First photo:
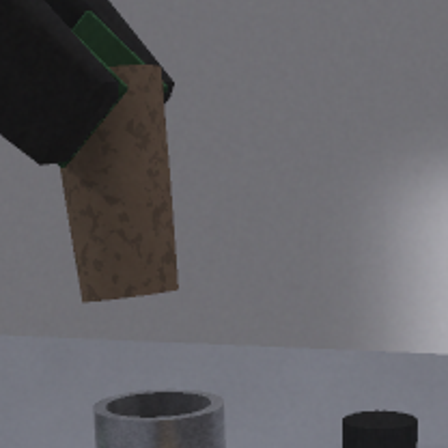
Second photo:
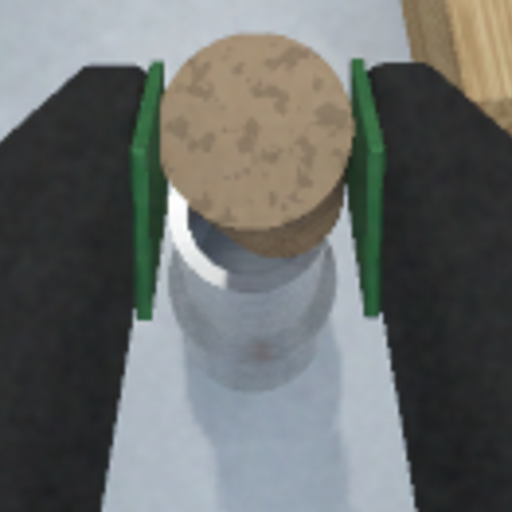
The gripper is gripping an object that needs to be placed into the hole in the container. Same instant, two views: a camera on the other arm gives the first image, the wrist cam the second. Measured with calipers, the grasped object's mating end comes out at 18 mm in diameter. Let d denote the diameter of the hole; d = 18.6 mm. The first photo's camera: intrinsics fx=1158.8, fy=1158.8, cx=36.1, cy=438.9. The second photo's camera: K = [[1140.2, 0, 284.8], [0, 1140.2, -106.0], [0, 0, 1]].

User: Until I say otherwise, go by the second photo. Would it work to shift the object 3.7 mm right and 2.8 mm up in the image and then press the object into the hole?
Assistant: No. That move goes the wrong way. Tilt the object's back end 5° right and 6° up in the image, pivoting on its lower end. Move the object 3.7 mm left and 2.8 mm up in the image. Then slide it straight in.
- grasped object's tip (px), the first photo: (130, 295)
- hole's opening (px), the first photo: (158, 404)
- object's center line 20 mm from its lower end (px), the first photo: (116, 177)
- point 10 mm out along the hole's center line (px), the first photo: (155, 348)
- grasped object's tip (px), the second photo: (279, 189)
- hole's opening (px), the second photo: (251, 208)
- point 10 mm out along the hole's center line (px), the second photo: (250, 189)
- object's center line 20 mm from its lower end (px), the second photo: (267, 159)
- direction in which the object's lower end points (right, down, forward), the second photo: [0.06, 0.40, 0.91]
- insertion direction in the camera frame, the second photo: [-0.02, 0.50, 0.87]
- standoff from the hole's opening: 19.9 mm
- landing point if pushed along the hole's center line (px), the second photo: (277, 228)
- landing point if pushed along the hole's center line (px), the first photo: (136, 408)
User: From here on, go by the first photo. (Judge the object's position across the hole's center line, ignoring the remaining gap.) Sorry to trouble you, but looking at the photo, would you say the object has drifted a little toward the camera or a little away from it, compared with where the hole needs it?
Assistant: toward
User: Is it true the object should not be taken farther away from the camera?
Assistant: No
